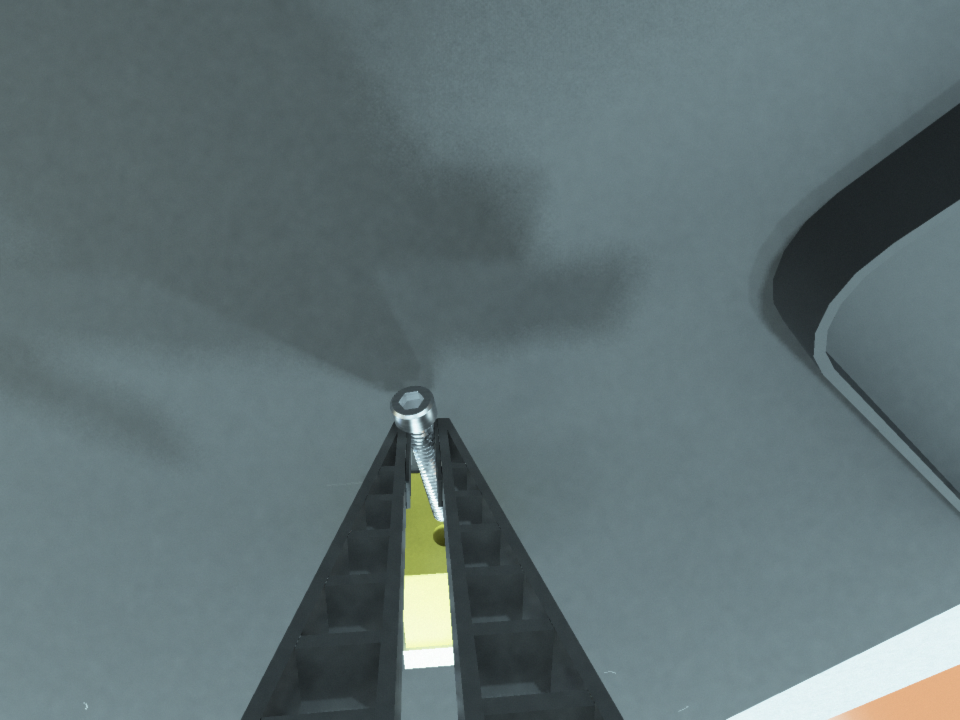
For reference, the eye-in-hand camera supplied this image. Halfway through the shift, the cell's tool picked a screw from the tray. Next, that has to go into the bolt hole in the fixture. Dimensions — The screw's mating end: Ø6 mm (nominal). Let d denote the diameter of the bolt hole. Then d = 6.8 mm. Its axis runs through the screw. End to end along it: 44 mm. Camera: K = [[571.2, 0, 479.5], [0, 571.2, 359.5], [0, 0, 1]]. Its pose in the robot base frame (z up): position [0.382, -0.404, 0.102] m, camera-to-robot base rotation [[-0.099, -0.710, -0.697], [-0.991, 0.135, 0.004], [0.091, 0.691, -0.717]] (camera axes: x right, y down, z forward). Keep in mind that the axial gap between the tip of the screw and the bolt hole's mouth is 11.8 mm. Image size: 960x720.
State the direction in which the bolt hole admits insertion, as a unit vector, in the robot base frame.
[-0.99, 0.15, 0.00]
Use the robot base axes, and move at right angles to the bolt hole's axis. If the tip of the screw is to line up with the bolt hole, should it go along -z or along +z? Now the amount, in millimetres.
0.1 mm -z
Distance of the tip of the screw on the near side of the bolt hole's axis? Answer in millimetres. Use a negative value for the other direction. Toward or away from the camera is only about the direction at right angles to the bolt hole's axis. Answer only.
0.2
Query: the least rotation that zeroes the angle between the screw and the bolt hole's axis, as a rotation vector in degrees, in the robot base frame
[0, 0, -9]
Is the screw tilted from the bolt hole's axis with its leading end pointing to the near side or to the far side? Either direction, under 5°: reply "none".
none
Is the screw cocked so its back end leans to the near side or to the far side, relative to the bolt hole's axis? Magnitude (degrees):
1° to the near side
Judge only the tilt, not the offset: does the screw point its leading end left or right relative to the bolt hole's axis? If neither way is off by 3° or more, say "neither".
right
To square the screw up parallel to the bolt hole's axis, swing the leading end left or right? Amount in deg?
9° left
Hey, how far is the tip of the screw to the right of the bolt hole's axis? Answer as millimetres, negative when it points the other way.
-0.3
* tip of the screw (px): (444, 512)
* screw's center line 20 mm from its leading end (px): (431, 468)
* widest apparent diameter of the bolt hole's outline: 25 px
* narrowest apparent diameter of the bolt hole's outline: 22 px
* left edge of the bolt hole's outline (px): (432, 535)
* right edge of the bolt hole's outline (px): (457, 535)
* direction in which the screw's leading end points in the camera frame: [0.11, 0.71, 0.70]
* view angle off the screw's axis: 32°
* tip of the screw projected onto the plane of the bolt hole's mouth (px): (443, 535)
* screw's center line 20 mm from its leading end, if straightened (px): (445, 467)
